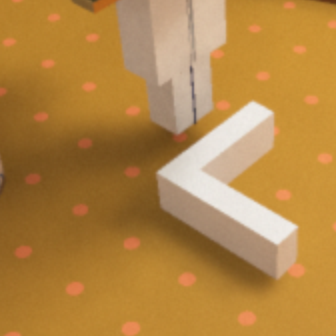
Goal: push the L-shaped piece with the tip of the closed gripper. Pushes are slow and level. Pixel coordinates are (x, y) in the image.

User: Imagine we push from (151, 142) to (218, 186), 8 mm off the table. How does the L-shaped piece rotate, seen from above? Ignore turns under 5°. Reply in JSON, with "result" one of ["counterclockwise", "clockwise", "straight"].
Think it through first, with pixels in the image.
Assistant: In the image, it goes mostly right.
The center of mass is at (226, 187). Projected to the push's height, it's at (227, 193).
The push's line passes through the center of mass.
Pushing right, through the center of mass, slides it with almost no turn.
Answer: {"result": "straight"}
